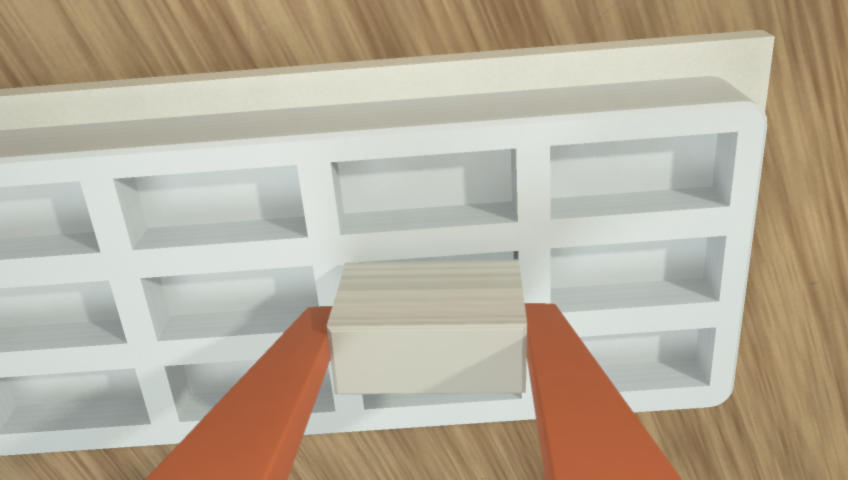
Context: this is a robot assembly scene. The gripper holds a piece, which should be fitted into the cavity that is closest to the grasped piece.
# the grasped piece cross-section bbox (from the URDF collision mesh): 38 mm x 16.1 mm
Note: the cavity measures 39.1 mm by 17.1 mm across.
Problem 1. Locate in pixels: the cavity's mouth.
(433, 290)

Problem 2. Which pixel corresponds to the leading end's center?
(433, 290)

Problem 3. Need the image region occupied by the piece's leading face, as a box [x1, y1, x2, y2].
[350, 261, 514, 319]

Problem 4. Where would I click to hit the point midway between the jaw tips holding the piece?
(431, 314)

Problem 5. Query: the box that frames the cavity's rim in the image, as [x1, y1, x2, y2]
[344, 250, 520, 327]

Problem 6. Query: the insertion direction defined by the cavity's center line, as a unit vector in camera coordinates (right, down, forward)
[-0.01, -0.45, 0.89]

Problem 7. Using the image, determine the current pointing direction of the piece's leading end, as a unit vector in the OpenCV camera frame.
[0.05, -0.44, 0.90]

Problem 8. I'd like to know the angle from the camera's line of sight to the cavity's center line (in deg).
30.5°

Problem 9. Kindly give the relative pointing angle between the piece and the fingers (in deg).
8.2°

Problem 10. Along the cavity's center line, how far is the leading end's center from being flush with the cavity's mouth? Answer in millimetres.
2.6 mm

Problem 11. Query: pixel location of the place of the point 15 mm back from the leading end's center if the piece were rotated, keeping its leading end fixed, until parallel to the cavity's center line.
(435, 327)

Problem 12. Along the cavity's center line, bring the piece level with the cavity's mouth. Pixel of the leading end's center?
(432, 285)

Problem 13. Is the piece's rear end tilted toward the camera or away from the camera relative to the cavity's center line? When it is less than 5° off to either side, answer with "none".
none

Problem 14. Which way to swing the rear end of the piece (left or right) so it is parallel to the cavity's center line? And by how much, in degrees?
right, 3.6°

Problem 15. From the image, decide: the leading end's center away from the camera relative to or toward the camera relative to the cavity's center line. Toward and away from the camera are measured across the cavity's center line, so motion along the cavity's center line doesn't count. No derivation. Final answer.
toward

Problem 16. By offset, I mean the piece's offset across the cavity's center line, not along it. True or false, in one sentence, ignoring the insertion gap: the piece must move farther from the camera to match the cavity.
True, it must move farther from the camera.

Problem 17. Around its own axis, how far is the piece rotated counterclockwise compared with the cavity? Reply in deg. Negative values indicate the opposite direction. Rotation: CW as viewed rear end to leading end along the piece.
-1.7

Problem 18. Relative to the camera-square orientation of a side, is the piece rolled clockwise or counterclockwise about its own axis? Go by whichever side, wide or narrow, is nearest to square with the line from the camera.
counterclockwise
